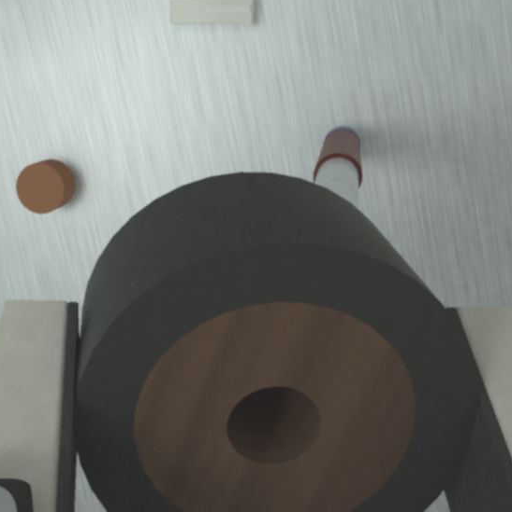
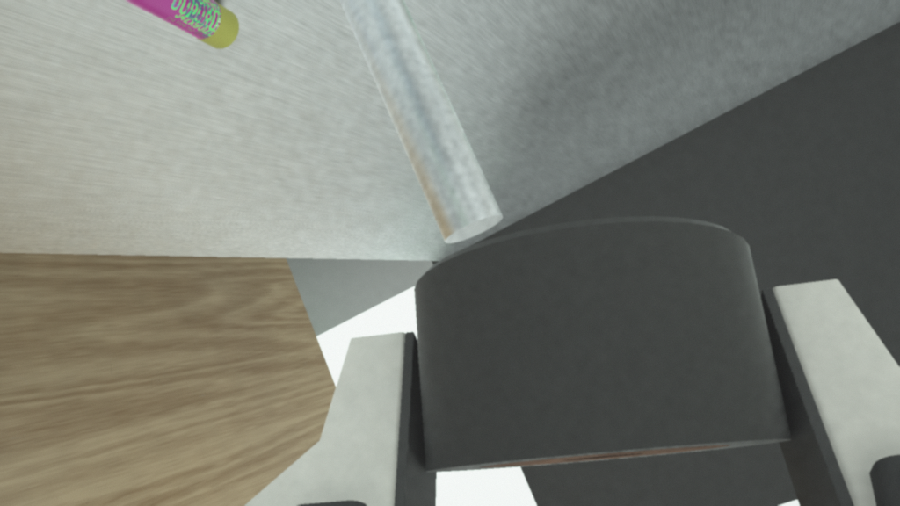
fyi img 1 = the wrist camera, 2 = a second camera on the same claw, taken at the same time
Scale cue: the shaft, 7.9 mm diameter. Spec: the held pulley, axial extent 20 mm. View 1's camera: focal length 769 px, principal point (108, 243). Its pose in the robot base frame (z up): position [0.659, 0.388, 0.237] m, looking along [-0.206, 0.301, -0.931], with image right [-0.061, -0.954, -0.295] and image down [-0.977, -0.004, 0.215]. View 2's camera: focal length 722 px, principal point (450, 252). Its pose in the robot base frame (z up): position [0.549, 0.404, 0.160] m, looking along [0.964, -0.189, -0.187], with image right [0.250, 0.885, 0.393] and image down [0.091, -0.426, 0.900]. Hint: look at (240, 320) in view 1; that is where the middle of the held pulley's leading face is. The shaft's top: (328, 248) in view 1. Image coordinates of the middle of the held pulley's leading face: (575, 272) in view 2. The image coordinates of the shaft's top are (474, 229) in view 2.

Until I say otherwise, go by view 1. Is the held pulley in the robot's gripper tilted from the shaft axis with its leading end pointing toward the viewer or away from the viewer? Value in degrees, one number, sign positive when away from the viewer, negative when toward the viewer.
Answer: -6.2

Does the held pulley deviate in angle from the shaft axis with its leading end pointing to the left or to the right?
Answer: left

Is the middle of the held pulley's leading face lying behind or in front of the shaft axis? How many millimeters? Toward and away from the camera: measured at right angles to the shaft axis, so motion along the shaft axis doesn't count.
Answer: 9 mm behind

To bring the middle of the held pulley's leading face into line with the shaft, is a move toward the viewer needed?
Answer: yes

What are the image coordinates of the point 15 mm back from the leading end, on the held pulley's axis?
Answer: (263, 394)

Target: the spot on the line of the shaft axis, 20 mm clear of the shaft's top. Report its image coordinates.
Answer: (322, 293)

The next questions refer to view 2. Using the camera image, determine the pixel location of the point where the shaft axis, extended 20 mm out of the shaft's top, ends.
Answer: (540, 377)

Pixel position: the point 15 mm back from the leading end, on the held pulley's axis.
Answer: (594, 407)

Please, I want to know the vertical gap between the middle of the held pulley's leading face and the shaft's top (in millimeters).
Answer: 11

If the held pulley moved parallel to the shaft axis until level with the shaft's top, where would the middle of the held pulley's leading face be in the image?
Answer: (535, 187)

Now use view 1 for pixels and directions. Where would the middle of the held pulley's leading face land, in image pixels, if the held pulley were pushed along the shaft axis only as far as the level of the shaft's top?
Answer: (251, 294)

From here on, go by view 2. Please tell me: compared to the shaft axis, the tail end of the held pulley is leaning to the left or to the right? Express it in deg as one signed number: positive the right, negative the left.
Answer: -17.0

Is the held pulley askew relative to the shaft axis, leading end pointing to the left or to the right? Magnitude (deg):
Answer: 17.0° right
